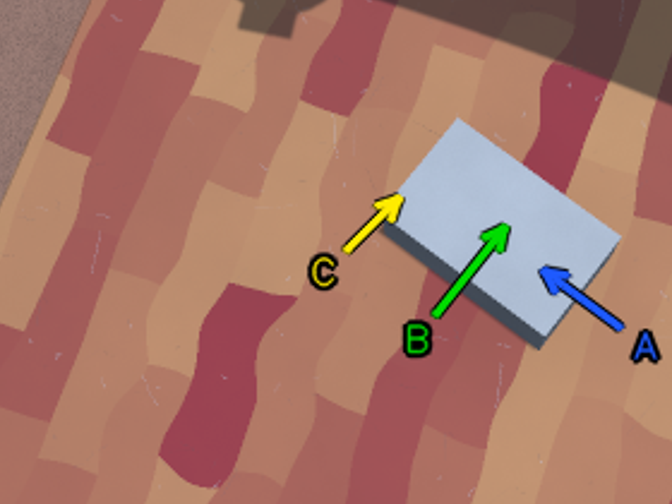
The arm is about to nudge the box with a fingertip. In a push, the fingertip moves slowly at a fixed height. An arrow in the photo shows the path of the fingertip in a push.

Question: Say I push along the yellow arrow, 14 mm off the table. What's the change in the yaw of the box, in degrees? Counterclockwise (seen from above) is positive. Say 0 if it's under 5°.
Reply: -14
